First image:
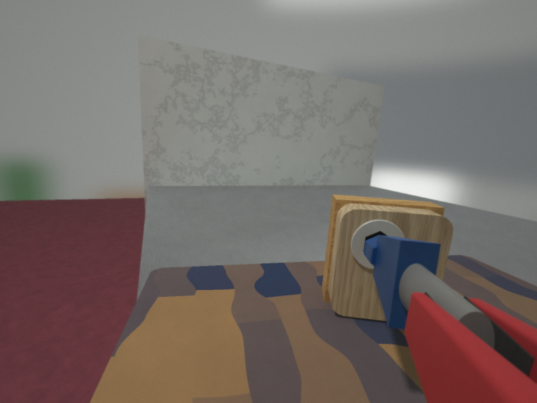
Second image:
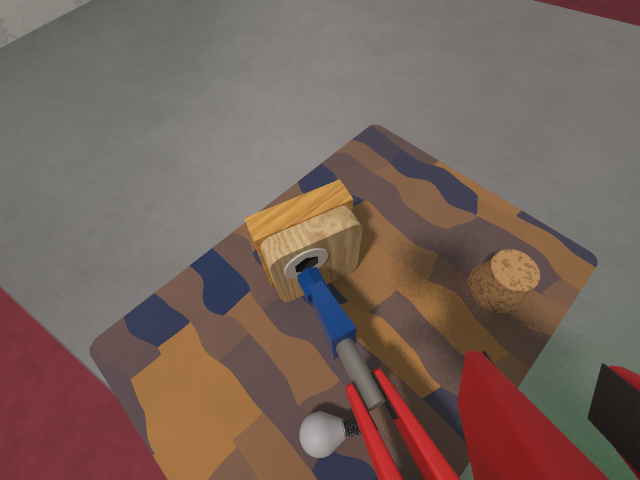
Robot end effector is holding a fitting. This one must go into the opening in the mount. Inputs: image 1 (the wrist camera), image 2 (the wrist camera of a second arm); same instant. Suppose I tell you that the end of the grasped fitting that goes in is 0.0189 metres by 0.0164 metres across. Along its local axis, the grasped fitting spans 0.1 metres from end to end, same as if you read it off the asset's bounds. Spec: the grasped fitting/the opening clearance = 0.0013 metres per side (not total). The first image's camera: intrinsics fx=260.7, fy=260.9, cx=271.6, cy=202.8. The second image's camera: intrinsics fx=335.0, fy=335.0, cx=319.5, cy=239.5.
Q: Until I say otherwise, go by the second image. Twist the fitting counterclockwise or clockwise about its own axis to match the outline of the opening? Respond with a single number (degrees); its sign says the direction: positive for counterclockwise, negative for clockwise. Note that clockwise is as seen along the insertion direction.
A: 0
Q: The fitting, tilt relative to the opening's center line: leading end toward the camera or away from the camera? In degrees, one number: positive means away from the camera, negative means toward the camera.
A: 5
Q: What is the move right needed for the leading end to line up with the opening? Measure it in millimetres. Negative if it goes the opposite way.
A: 3.2
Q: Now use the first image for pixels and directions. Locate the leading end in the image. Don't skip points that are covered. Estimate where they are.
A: [376, 248]
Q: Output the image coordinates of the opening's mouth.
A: [378, 245]
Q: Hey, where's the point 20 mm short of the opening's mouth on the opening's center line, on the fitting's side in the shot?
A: [387, 257]
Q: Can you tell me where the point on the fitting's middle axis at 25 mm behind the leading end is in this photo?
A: [388, 261]
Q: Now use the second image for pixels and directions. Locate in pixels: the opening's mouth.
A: [307, 264]
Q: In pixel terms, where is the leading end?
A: [307, 274]
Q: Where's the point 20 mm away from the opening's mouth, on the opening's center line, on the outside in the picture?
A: [318, 286]
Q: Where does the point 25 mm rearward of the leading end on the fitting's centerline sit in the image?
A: [321, 301]
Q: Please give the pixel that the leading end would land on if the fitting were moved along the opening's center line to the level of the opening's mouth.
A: [303, 266]
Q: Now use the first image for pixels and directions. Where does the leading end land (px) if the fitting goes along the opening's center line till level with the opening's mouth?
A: [373, 244]
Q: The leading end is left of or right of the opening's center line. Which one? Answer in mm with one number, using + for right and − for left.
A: -3.2
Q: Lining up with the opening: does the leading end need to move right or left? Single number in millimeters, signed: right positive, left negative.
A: 3.2
